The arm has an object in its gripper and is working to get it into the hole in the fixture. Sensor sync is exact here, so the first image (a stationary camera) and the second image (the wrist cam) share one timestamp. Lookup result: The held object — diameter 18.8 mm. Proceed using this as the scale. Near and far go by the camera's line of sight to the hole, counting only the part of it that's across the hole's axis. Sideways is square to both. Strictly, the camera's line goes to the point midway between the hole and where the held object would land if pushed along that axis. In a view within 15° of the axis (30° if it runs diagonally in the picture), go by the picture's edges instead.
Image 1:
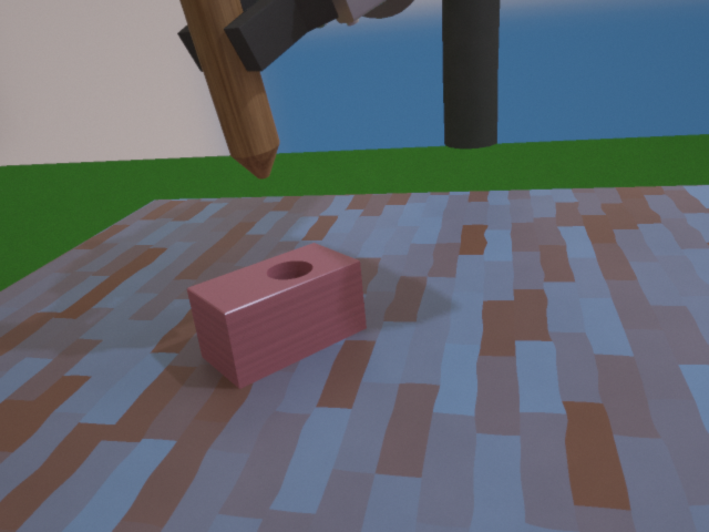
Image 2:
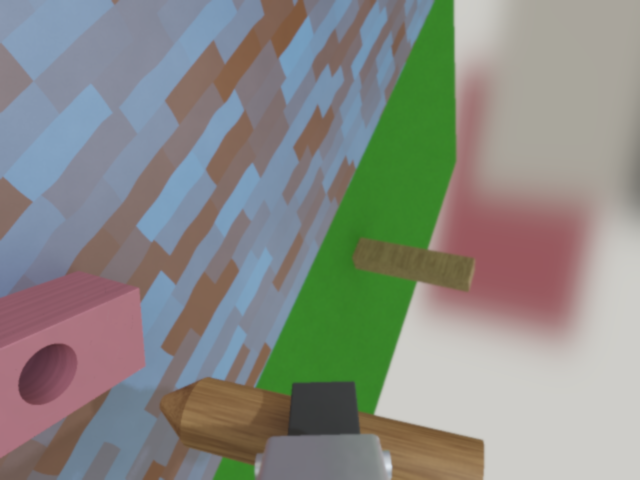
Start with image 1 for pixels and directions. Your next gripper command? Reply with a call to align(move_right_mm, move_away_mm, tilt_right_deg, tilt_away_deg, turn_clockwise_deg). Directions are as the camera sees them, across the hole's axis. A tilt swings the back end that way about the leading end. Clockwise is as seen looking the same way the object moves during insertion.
align(4.5, 3.2, 8, 4, 0)
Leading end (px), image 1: (263, 176)
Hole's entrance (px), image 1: (289, 269)
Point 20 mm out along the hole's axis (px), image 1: (282, 223)
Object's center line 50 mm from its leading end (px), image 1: (221, 39)
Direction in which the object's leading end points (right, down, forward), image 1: [0.21, 0.86, 0.47]
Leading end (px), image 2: (164, 402)
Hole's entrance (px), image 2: (49, 373)
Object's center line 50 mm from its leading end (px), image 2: (333, 445)
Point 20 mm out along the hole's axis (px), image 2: (96, 393)
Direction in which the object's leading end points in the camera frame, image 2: [-0.96, -0.14, 0.25]
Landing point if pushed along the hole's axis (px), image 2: (65, 363)
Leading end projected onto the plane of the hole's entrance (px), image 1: (279, 274)
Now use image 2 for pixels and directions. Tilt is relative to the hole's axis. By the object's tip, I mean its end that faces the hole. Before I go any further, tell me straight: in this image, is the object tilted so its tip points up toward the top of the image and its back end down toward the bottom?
No
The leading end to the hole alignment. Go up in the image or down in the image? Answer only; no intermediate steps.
Down
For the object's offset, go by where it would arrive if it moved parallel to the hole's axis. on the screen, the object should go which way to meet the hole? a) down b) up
a
